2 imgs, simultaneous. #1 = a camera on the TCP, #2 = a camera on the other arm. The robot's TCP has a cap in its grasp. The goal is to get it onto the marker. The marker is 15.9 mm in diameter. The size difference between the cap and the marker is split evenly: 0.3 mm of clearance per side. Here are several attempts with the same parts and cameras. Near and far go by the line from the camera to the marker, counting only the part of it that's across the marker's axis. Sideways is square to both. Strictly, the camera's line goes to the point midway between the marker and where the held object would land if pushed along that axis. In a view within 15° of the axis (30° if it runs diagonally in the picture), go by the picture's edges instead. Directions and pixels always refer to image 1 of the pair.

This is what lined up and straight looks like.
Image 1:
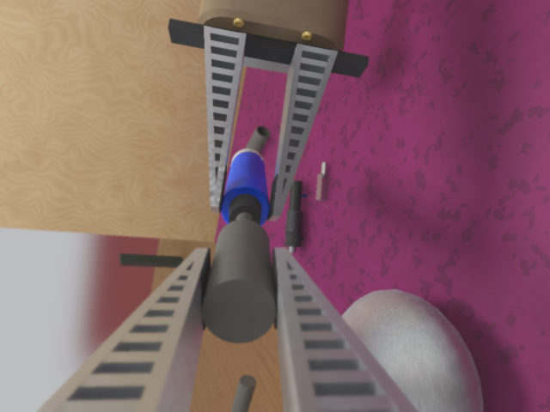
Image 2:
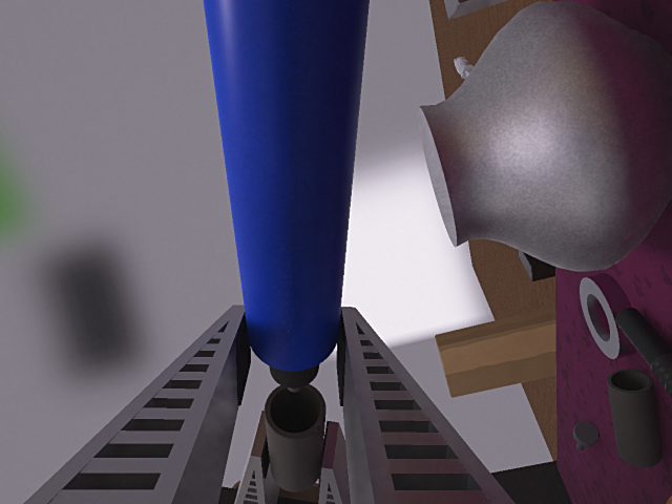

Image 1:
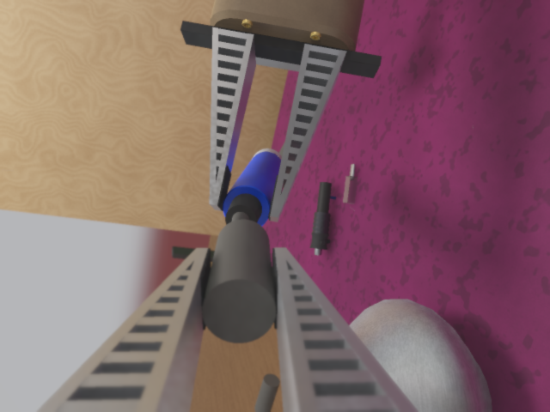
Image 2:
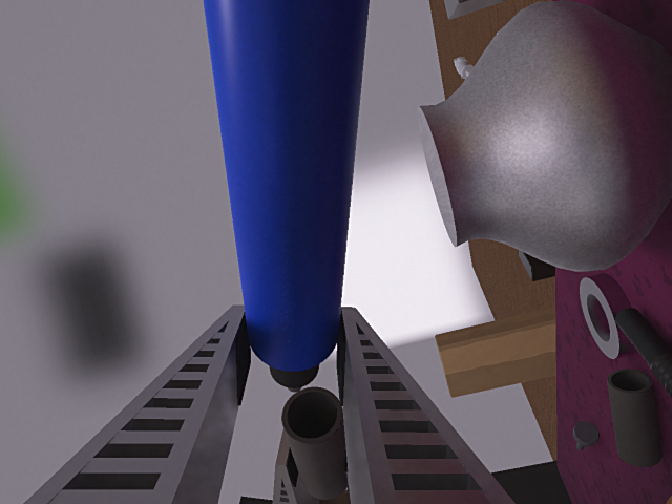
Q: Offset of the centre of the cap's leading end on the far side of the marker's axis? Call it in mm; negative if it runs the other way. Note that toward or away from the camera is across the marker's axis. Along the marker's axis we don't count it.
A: -2.6
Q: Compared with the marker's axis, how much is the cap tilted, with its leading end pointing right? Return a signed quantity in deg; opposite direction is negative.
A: -7
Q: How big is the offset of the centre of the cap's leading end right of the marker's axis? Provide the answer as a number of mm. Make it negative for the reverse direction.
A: 5.1
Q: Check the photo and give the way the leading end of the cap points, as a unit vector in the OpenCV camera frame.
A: [-0.03, -0.31, 0.95]

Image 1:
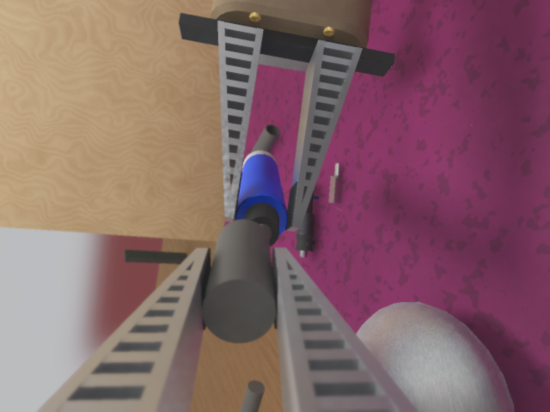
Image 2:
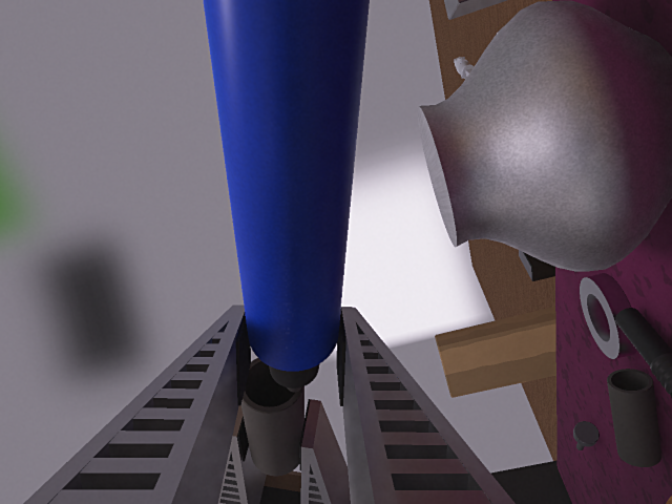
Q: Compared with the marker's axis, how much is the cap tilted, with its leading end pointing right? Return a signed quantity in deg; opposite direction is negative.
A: -1
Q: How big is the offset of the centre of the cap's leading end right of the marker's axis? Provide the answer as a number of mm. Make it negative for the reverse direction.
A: -7.4
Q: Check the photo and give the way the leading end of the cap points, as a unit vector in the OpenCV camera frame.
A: [-0.03, -0.31, 0.95]

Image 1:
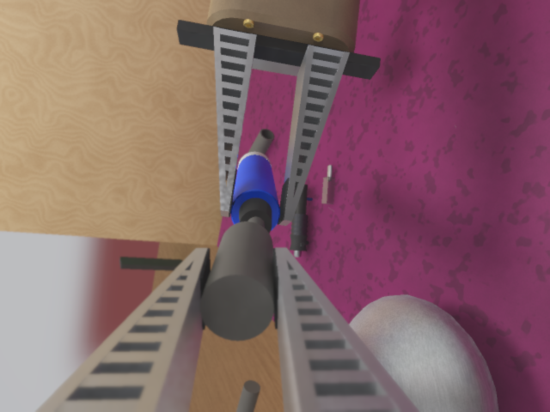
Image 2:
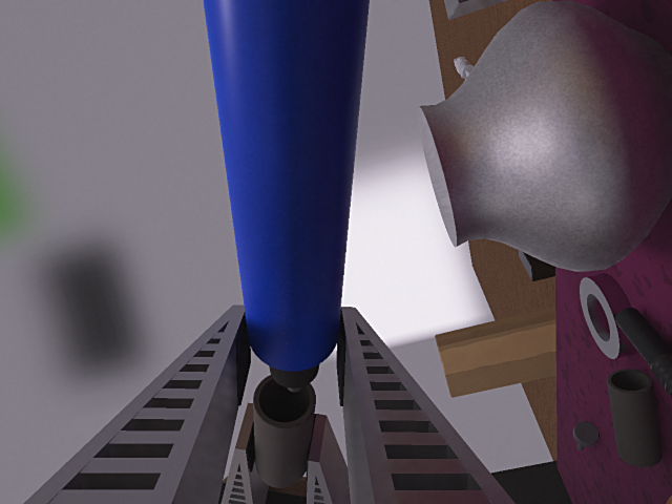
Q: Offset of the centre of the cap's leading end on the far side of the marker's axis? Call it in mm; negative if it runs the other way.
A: 0.7
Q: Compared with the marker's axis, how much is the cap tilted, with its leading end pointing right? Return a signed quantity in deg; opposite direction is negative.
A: 2
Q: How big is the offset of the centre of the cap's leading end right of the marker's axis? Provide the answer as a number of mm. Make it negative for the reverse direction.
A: -3.5
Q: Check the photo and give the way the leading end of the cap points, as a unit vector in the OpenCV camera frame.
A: [0.01, -0.27, 0.96]

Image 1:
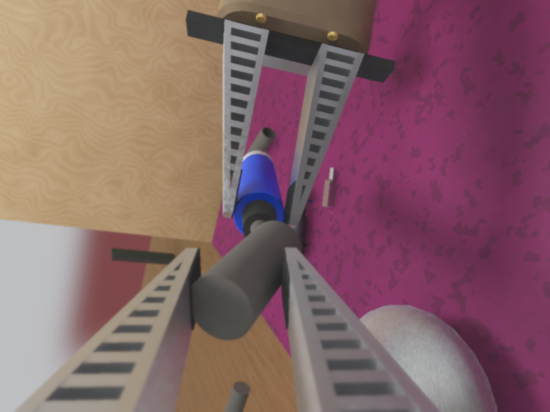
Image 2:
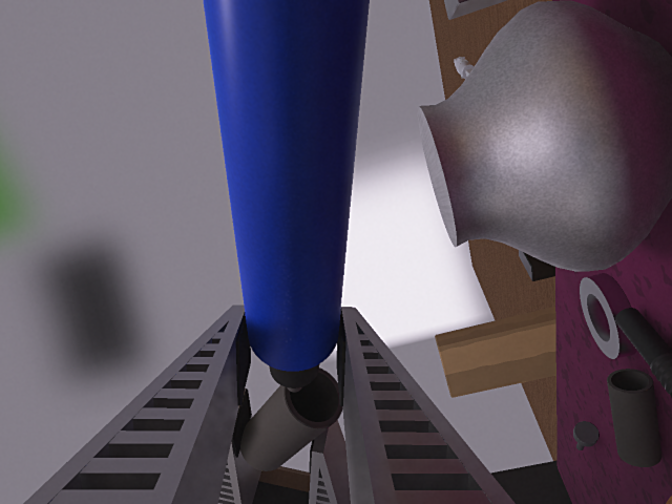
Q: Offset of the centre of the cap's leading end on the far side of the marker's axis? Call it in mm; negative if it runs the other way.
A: 1.2
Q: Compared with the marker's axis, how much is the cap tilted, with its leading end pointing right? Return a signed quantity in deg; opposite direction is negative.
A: 23
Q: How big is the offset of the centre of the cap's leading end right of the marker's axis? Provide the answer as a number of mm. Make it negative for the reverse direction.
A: 6.1
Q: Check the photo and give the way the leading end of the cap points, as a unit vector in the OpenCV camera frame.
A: [0.35, -0.29, 0.89]

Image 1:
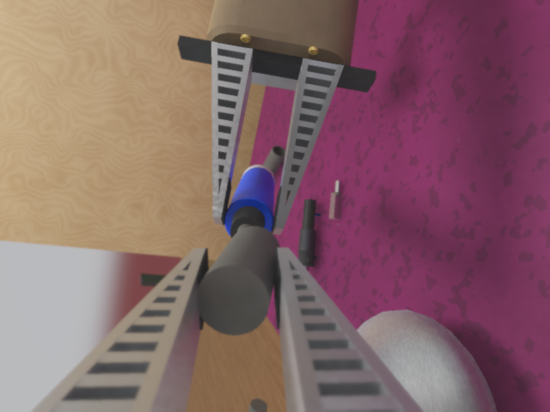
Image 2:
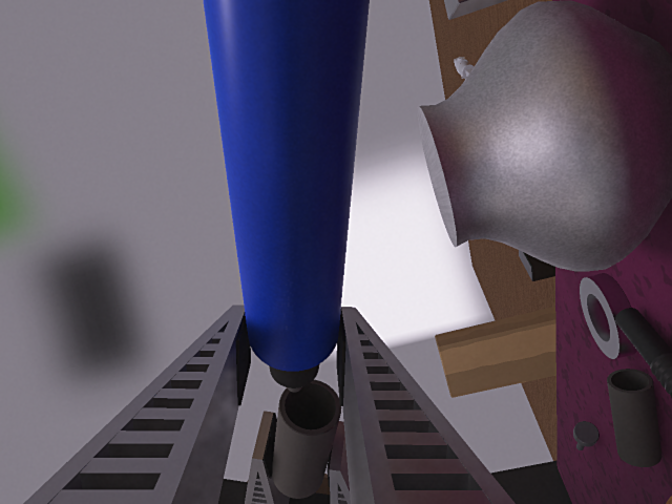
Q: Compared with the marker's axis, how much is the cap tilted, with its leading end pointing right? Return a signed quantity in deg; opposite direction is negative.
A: 5
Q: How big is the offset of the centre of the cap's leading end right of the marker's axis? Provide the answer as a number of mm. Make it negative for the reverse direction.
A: 4.9
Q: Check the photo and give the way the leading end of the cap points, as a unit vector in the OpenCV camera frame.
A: [0.10, -0.18, 0.98]
